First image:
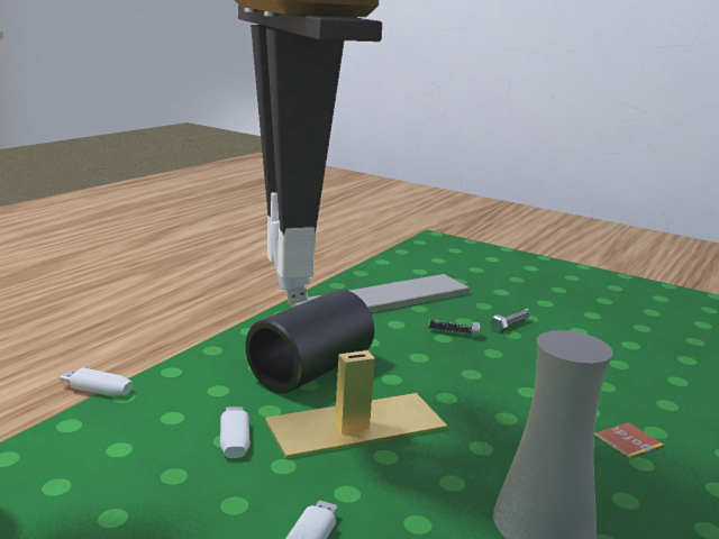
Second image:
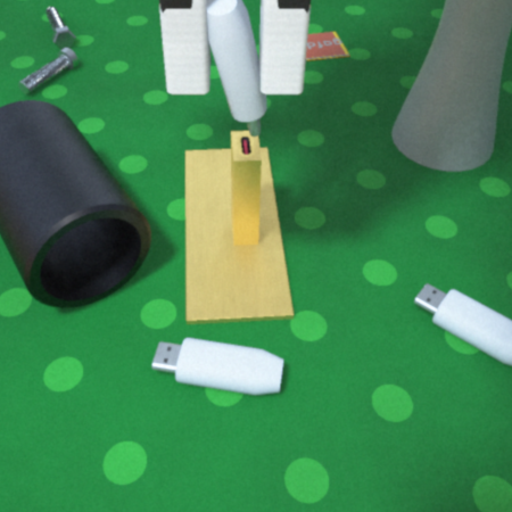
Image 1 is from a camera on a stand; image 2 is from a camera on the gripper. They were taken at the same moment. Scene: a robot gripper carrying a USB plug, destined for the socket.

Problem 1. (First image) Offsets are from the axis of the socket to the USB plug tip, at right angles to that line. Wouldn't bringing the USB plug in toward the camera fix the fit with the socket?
No
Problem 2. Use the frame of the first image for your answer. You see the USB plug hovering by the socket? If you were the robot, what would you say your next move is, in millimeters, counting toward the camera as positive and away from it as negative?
-10 mm
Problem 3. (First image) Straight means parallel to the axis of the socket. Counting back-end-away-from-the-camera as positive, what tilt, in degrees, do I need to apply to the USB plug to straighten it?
-8 degrees
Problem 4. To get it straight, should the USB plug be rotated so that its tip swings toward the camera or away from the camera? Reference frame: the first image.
Away from the camera
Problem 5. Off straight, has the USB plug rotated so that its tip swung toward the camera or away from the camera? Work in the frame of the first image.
Toward the camera
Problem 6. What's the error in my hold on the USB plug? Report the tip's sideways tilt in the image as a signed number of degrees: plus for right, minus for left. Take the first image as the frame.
14°
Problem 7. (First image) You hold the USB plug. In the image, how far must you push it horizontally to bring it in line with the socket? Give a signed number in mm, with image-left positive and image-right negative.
-25 mm
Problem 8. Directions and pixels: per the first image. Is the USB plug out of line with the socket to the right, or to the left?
left
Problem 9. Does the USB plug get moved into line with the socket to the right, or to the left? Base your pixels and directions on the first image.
right
